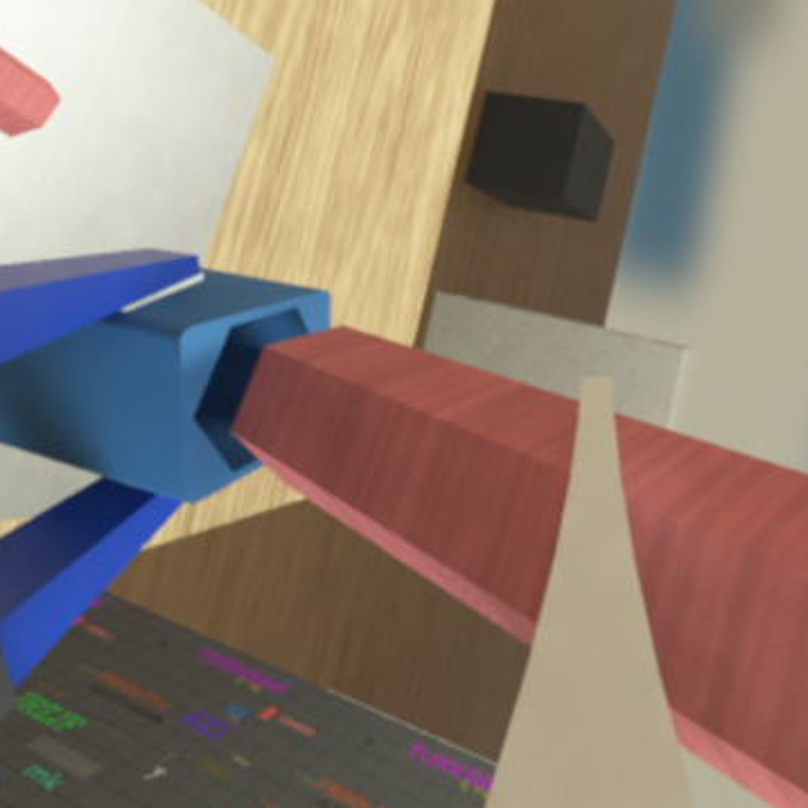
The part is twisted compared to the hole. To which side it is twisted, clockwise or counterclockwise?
Counterclockwise

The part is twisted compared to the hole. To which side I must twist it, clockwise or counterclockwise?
Clockwise

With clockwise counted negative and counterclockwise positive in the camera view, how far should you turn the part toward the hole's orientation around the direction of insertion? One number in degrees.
-4.2°

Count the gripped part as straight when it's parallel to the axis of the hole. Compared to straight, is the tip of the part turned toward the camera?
No

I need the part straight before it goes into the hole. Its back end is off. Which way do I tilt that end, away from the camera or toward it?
Away from the camera.

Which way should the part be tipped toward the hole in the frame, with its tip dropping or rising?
dropping
